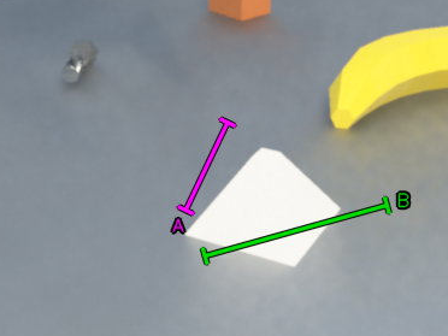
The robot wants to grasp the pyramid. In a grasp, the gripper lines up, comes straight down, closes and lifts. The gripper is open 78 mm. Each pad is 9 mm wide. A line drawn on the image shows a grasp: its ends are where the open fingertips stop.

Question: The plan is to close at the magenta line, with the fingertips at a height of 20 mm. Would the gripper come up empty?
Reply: Yes
